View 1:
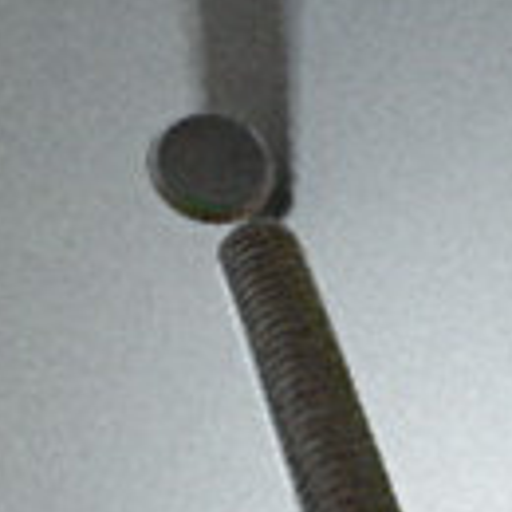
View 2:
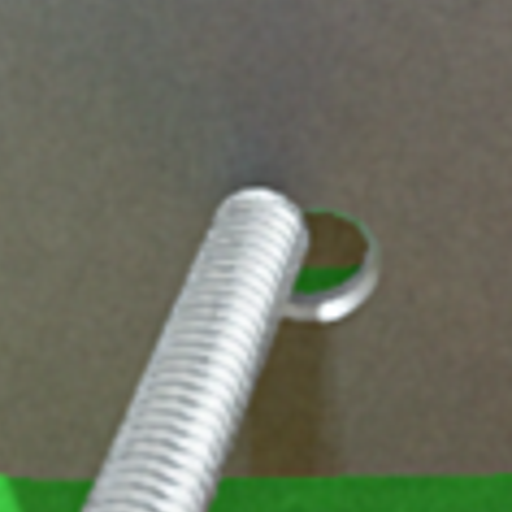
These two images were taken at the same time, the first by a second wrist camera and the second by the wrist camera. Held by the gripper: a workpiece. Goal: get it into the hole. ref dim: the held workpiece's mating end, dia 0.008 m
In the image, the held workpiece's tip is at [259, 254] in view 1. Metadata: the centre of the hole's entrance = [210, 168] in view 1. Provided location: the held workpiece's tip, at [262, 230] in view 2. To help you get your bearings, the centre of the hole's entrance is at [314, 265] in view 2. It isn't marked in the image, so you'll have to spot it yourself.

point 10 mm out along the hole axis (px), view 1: [198, 229]
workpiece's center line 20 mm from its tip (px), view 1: [306, 392]
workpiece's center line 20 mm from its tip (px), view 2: [200, 379]
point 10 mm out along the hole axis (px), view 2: [323, 337]
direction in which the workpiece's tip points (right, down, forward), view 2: [0.27, -0.70, 0.67]
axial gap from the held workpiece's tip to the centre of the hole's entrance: 3.4 mm
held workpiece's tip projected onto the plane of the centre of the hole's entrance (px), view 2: [259, 207]
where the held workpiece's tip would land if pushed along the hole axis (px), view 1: [262, 234]

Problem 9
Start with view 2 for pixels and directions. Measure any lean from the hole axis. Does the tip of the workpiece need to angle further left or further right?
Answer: Further left

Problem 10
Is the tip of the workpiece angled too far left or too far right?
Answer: Too far right

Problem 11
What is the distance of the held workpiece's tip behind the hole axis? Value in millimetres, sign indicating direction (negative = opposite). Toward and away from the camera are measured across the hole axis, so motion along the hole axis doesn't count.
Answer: -6.4

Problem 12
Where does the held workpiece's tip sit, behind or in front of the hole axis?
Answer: in front

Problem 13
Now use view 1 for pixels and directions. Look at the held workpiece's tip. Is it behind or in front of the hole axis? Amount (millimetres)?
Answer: behind, 5.3 mm

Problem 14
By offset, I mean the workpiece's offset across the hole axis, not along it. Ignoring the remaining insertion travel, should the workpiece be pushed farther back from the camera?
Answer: No.
